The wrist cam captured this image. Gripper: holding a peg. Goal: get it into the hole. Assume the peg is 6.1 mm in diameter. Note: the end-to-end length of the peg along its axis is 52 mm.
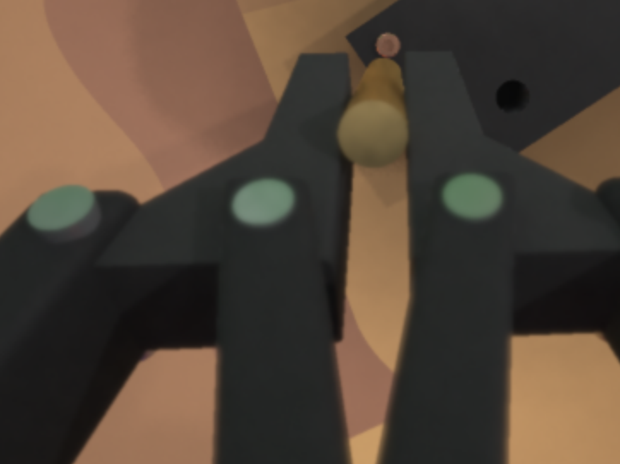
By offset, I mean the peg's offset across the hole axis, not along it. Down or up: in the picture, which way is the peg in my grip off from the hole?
up
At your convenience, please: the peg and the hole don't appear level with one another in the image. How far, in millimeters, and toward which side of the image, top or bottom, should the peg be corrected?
Toward the bottom, 5 mm
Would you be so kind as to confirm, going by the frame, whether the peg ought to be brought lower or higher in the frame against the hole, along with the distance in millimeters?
Lower, 5 mm
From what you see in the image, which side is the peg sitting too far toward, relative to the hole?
The left
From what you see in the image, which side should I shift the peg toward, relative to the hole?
The right
